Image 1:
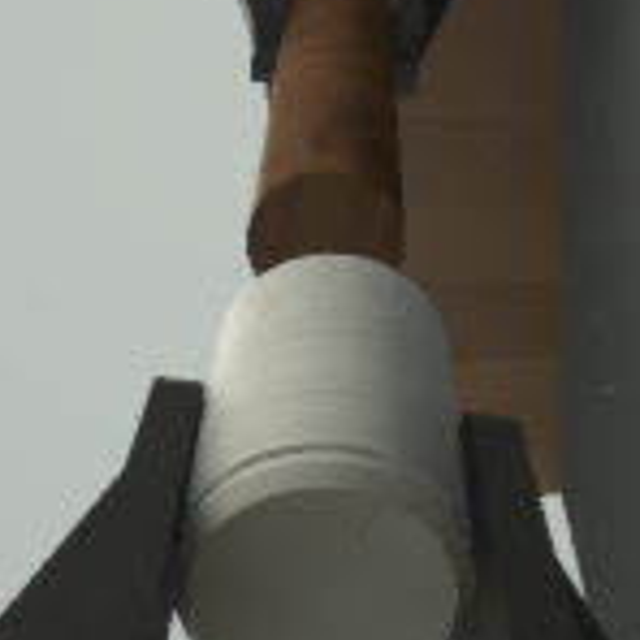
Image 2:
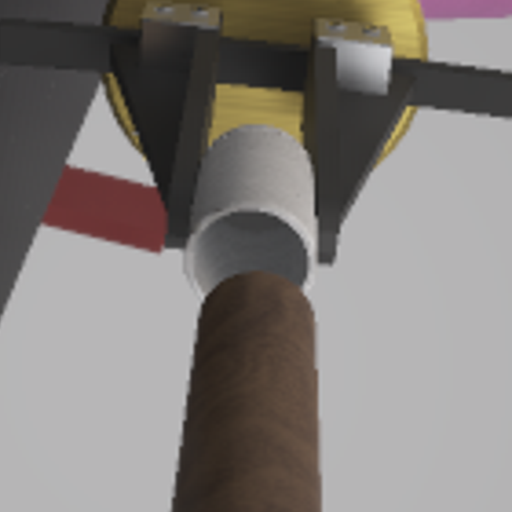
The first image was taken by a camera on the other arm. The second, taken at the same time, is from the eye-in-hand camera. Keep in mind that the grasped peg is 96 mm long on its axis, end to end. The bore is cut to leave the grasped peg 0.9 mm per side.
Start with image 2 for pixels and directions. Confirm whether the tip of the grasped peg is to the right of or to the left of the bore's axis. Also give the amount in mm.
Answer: right, 1.5 mm

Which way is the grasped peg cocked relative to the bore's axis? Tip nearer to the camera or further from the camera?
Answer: further

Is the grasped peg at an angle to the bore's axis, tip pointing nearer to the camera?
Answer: no

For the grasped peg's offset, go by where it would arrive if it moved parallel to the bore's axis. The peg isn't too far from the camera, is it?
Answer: No, it isn't.

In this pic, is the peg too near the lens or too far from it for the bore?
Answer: Too near
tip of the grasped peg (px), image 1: (325, 244)
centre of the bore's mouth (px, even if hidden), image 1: (332, 359)
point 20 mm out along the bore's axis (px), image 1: (336, 271)
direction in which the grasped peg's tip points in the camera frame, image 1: [-0.08, 0.32, -0.94]
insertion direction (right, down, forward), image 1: [-0.08, 0.29, -0.95]
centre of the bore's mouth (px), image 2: (250, 263)
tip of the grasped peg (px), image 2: (256, 324)
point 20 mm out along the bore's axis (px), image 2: (246, 324)
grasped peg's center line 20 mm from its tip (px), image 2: (252, 396)
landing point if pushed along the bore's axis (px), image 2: (260, 254)
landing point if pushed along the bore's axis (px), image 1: (320, 340)
